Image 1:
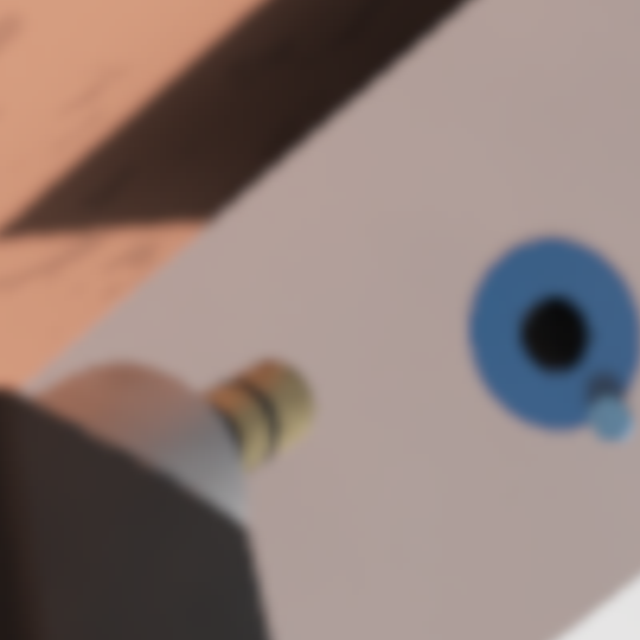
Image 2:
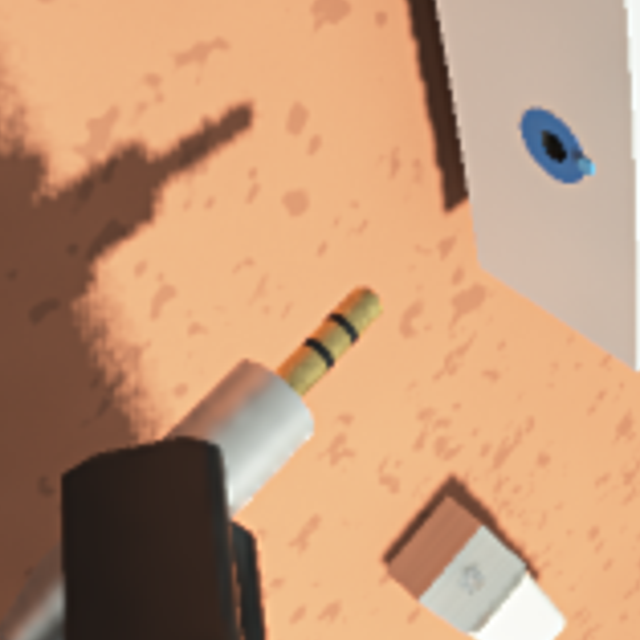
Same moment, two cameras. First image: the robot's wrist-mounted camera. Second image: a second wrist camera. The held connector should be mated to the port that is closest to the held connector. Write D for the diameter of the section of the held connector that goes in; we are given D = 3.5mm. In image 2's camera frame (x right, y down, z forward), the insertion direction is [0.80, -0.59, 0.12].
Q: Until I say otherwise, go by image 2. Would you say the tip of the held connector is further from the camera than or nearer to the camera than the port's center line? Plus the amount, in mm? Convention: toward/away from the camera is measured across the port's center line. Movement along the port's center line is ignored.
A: Further, 0.5 mm
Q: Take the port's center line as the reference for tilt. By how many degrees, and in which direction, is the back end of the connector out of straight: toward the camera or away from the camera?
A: 5°, toward the camera
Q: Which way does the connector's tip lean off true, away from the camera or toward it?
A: Away
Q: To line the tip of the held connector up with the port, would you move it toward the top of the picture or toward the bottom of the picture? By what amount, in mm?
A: Up, 0.9 mm
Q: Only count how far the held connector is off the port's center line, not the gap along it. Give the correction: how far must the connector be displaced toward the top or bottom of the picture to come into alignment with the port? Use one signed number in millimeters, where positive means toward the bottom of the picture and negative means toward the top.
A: -0.9 mm
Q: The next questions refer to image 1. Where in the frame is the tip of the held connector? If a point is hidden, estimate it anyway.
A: (280, 399)
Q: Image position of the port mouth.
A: (554, 333)
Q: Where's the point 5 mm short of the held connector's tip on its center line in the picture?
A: (230, 429)
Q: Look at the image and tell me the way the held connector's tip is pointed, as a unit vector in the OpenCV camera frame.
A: [0.42, -0.01, 0.91]
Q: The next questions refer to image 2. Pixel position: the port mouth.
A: (552, 146)
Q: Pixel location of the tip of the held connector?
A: (371, 297)
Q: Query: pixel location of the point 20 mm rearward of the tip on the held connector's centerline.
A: (230, 444)
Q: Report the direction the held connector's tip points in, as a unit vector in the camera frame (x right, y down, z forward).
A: [0.70, -0.68, 0.22]
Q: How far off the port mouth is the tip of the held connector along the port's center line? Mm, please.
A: 26.1 mm
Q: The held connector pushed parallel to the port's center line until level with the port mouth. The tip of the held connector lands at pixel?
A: (555, 155)
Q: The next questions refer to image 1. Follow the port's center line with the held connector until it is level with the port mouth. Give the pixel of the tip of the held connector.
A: (543, 352)
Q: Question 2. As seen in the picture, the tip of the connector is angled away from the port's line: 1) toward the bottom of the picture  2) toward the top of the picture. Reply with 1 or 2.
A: 2
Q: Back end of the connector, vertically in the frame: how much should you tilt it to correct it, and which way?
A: 9°, up
